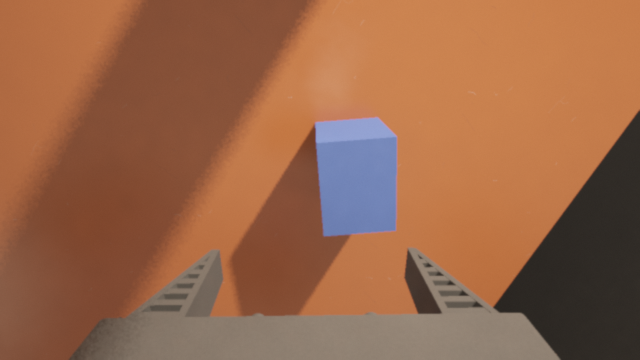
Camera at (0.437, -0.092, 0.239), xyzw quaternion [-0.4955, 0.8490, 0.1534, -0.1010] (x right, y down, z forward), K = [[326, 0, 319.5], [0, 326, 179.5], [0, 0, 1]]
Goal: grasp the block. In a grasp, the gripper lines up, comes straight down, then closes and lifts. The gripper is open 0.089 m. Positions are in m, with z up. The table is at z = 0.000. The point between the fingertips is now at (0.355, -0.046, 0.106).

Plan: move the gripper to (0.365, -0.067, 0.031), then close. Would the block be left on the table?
No.
